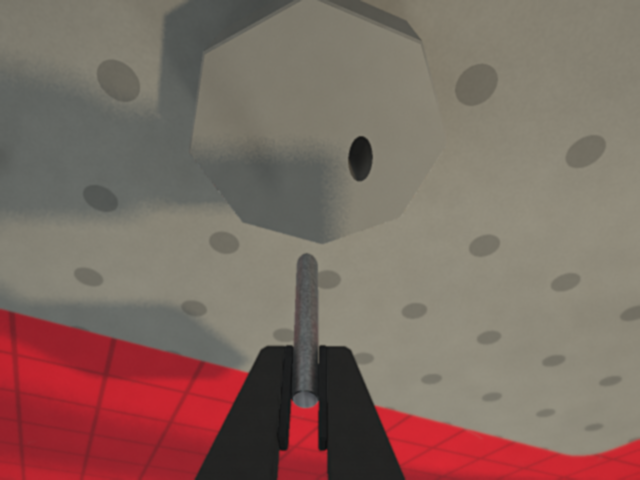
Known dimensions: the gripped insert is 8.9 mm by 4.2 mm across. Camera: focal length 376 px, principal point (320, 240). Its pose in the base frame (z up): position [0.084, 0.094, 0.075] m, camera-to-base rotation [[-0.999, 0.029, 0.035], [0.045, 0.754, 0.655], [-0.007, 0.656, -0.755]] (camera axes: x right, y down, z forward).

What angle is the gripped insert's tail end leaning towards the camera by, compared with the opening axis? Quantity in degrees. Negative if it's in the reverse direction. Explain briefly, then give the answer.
If it were straight, the gripped insert would be seen about 45° from end-on
It's seen about 55° from end-on
Its tail end leans 55 - 45 = 10° further from the camera, so its tip points nearer to the camera
So: -10

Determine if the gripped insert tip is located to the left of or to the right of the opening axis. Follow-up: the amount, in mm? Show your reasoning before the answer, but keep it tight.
Tip at (307, 266), opening at (360, 159)
Gap along the axis ≈ 9.2 mm
Pushed straight in, it lands at (308, 235)
Its miss has a component of 53.6 px to the left
Scale that way ≈ 5.1 px/mm
Offset = 53.6 / 5.1 = 10.5 mm
So: 10.5 mm left

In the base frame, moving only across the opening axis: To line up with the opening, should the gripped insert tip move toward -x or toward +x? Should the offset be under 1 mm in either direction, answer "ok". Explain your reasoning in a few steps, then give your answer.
Move to the right ≈ 10.5 mm, along [-1.00, 0.00, 0.00]
Move further from the camera ≈ -17.5 mm, along [0.00, 1.00, 0.00]
x: 10.5 × -1.0 + -17.5 × 0.0 = -10.5 mm
So: -x

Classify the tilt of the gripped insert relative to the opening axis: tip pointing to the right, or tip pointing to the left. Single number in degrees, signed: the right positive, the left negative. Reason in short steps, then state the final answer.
Tip at (307, 266)
20 mm back along its center line: (305, 369)
If it were straight, that would be at (303, 358)
The difference has a component of 0.7 px to the right
At about 6.37 px/mm, that's 0.7 / 6.37 = 0.1 mm
Its tail end leans asin(0.1 / 20) = 0° that way
So: 0

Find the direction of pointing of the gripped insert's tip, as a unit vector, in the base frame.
[0.01, -0.18, -0.98]

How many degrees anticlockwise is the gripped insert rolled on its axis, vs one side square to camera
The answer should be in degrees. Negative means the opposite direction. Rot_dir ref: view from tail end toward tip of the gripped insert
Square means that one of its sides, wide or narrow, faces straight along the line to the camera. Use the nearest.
2

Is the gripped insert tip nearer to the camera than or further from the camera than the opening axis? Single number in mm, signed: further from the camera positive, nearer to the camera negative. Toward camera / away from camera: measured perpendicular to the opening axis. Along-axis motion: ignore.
17.5

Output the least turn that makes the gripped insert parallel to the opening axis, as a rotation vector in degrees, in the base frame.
[10, 0, 0]
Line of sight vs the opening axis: 29°
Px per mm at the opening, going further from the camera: 5.0
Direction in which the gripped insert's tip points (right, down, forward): [-0.01, -0.78, 0.62]
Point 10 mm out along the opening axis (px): (365, 190)
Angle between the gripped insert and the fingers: 10°
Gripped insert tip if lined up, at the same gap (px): (364, 187)
